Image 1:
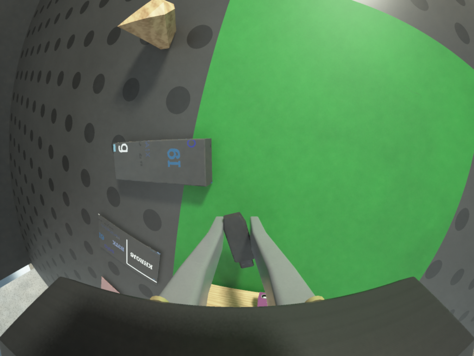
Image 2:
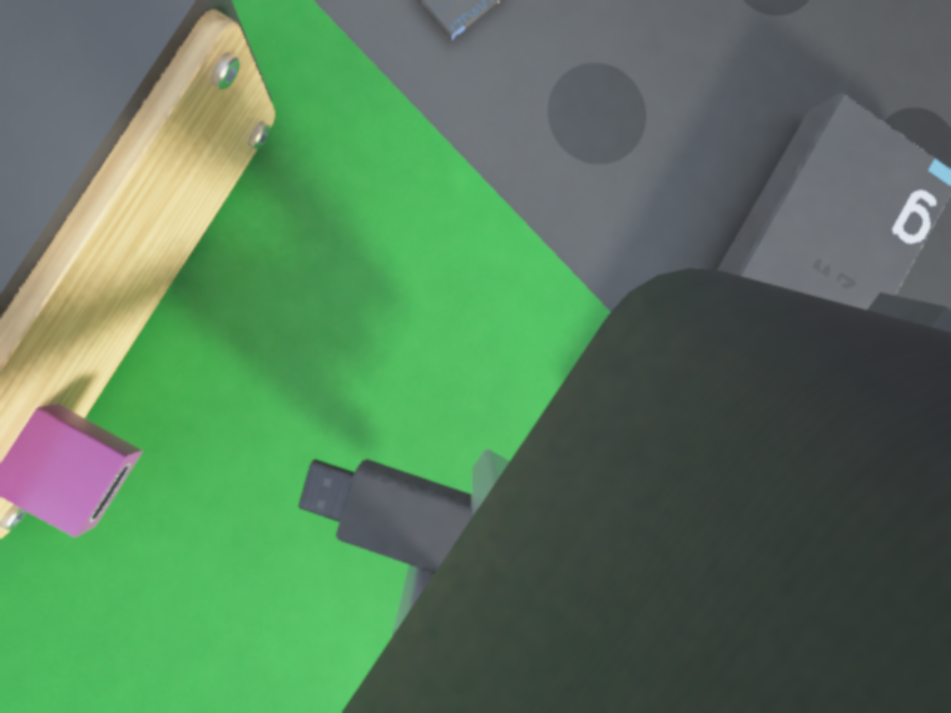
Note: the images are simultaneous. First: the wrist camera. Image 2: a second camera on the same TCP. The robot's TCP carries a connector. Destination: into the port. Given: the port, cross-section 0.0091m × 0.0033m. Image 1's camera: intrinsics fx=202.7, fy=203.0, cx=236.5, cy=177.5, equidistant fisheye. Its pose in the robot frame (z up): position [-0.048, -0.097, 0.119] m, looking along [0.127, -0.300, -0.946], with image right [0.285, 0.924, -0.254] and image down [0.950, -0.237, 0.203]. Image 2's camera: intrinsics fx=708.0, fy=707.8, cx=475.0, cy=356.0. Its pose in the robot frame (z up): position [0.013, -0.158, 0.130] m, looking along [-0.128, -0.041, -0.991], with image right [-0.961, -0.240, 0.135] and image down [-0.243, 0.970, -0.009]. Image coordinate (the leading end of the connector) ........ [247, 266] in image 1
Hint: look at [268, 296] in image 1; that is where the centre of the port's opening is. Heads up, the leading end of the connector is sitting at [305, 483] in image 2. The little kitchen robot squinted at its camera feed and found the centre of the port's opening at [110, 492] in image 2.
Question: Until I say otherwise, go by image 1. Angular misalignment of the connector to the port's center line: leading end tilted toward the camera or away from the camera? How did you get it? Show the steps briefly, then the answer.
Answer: Leading end at [247, 266]
30 mm back along its center line: [235, 226]
If it were straight, that would be at [248, 222]
The difference has a component of 3.1 px toward the camera
At about 0.81 px/mm, that's 3.1 / 0.81 = 3.8 mm
Its tail end leans asin(3.8 / 30) = 7° that way, so its leading end points away from the camera
So: Away
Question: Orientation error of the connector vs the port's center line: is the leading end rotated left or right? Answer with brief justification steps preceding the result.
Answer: Leading end at [247, 266]
30 mm back along its center line: [235, 226]
If it were straight, that would be at [248, 222]
The difference has a component of 12.8 px left
At about 1.85 px/mm, that's 12.8 / 1.85 = 6.9 mm
Its tail end leans asin(6.9 / 30) = 13° that way, so its leading end points right
So: Right
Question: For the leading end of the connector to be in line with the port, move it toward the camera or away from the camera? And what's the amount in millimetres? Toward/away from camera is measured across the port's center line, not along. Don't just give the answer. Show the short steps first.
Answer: Image 1: leading end at [247, 266], port at [268, 296]
Image 2: leading end at [305, 483], port at [110, 492]
Let g be the gap along the axis, d the offset away from image 1's camera, and s the offset to the right in image 1
s ≈ -14.7 mm
In image 1 it looks 17.5 mm out along the axis: 0.7 g + 0.71 d + 0.05 s = 17.5
In image 2 it looks 22.2 mm out along the axis: 0.98 g + 0.18 d + 0.09 s = 22.2
Solving: g = 23.6 mm, d = 2.5 mm
So: Toward, 2.5 mm
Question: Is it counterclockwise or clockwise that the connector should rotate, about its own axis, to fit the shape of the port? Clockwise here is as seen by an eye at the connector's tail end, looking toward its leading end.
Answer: Clockwise
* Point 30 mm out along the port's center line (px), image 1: [272, 261]
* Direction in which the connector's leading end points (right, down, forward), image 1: [0.25, 0.92, 0.30]
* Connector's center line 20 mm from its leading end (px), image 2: [430, 525]
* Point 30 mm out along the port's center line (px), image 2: [290, 591]
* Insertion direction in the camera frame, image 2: [-0.85, -0.52, -0.11]
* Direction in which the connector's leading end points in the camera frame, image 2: [-0.95, -0.32, 0.03]
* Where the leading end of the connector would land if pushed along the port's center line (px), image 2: [167, 404]
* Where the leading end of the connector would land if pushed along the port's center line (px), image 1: [246, 293]
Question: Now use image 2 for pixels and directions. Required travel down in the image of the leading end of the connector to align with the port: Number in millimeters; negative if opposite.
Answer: +14.6
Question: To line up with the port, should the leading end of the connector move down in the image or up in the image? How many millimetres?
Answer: Down, 14.6 mm
